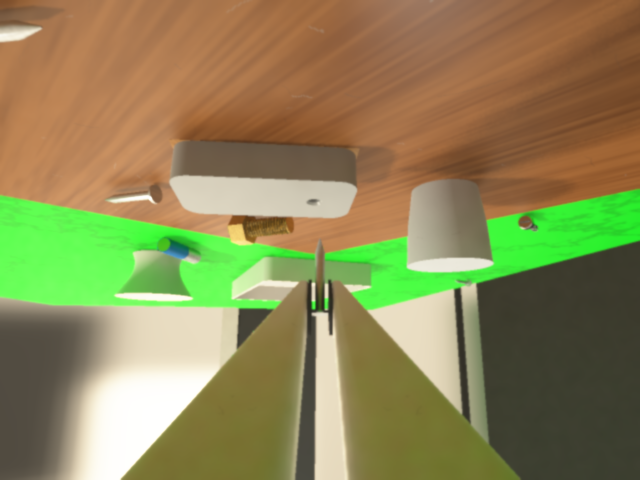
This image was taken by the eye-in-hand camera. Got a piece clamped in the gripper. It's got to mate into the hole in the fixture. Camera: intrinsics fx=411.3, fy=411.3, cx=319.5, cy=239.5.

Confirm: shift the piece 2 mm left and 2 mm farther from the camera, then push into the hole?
Not yet. That move goes the wrong way. Move the piece 2 mm left and 2 mm closer to the camera. Then guide it straight in.
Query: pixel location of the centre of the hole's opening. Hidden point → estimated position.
(314, 202)
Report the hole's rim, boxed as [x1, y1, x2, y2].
[308, 199, 320, 204]
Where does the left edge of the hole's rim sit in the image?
(308, 202)
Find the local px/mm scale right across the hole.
2.6
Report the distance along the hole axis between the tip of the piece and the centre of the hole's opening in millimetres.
14 mm
